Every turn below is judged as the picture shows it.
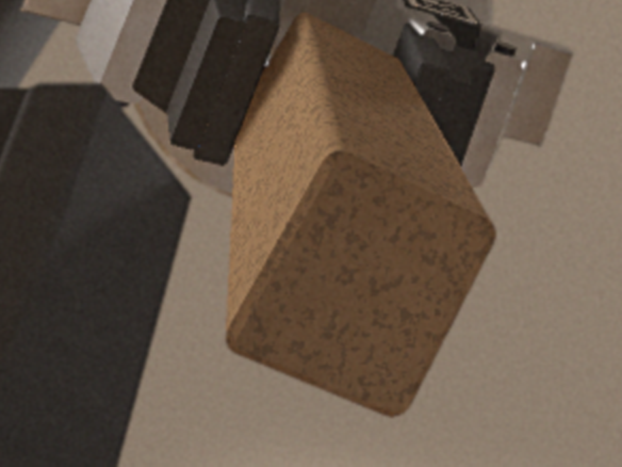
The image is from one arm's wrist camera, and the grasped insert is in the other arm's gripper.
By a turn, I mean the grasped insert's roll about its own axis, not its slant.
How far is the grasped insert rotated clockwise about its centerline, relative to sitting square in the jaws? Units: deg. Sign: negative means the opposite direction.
10.7

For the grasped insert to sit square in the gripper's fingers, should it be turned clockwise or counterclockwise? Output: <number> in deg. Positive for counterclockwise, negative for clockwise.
10.7
